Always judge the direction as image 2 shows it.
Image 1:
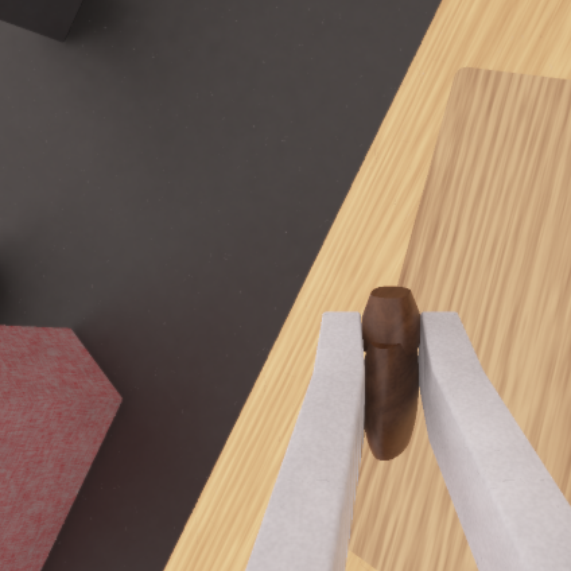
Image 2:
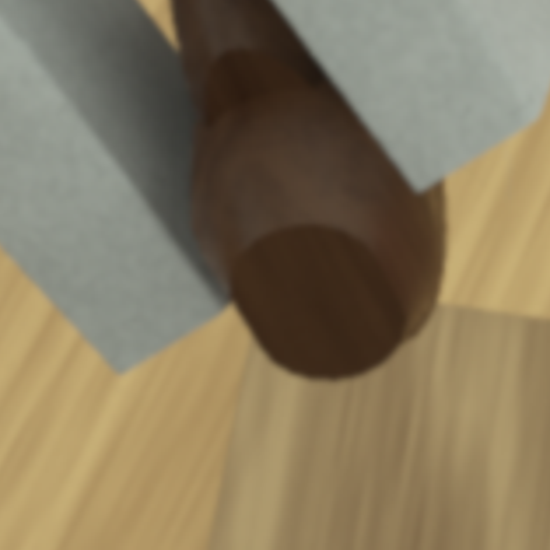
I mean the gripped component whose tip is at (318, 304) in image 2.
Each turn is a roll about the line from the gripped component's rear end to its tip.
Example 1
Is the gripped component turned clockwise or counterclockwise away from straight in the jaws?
clockwise
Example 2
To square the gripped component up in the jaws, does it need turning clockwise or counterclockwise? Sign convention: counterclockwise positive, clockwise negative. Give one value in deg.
+15
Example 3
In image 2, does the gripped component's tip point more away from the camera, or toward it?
toward
